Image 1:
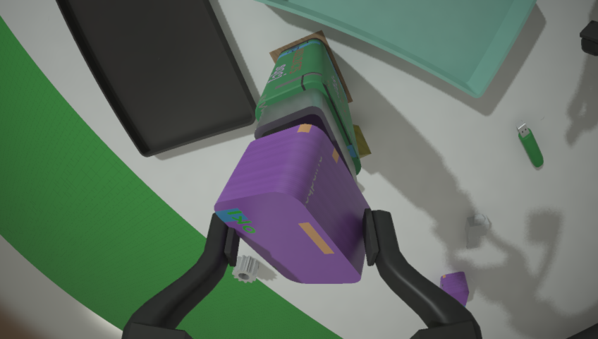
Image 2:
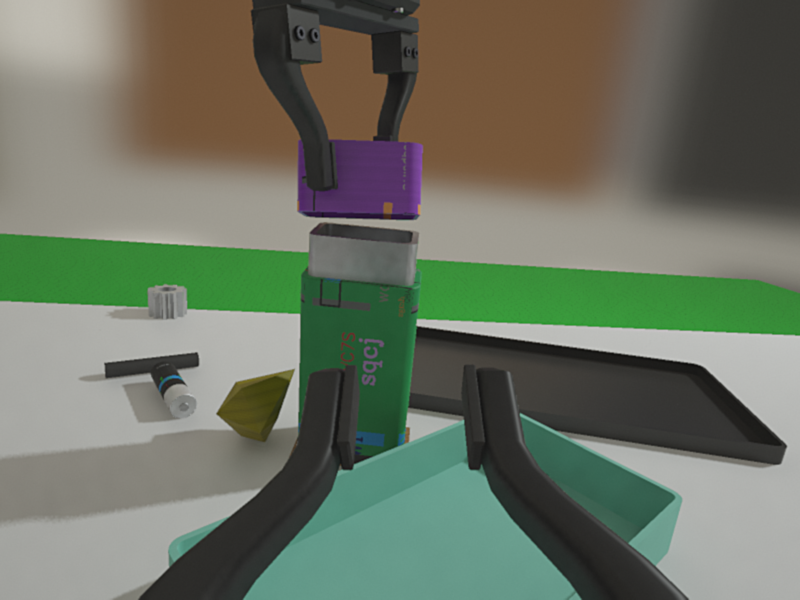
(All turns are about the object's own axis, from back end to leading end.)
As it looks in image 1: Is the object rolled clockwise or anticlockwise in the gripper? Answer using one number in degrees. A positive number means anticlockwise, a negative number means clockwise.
31

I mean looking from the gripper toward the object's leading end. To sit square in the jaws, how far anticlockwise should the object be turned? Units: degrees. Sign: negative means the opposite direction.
-31

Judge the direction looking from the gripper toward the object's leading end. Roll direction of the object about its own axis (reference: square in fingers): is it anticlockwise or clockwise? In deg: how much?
Anticlockwise, 31 degrees
